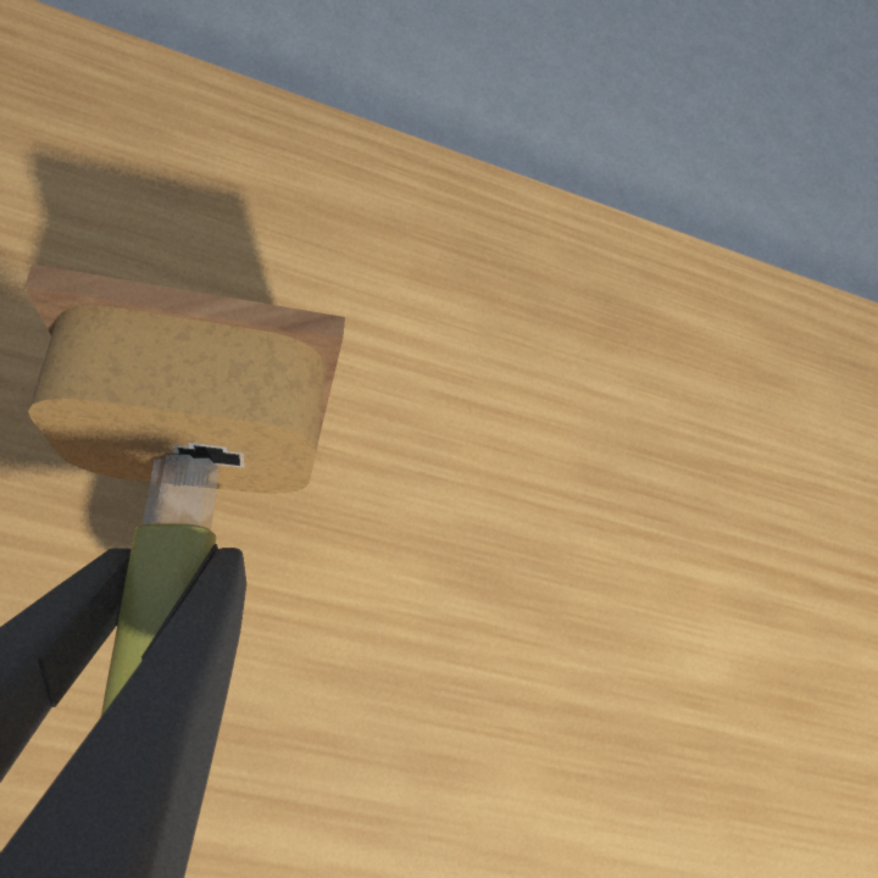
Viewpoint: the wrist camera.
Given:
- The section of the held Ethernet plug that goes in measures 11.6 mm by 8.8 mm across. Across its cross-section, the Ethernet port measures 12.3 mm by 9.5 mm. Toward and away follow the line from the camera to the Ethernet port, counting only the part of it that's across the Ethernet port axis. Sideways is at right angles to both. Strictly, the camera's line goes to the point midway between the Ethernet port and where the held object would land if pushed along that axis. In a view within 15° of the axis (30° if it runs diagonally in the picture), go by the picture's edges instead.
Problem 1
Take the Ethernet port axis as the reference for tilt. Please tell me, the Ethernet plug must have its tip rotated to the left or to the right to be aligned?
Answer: To the right.

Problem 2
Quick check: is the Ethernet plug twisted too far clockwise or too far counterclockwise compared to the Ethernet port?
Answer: counterclockwise

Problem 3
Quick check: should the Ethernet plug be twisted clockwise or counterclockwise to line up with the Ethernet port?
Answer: clockwise

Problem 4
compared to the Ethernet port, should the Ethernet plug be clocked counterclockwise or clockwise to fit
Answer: clockwise

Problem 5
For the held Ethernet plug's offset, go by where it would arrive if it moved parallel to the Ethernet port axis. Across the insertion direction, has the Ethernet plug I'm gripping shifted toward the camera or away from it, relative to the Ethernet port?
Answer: It has shifted away from the camera.

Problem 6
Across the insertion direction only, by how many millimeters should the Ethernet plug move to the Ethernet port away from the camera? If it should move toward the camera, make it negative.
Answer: -5 mm

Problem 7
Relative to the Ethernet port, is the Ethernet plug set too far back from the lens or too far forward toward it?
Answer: Too far back from the lens, 5 mm.

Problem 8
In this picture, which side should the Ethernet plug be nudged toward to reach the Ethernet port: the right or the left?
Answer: It should be nudged toward the right.

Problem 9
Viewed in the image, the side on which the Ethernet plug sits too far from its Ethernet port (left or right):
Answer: Left

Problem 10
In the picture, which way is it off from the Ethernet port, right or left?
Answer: left
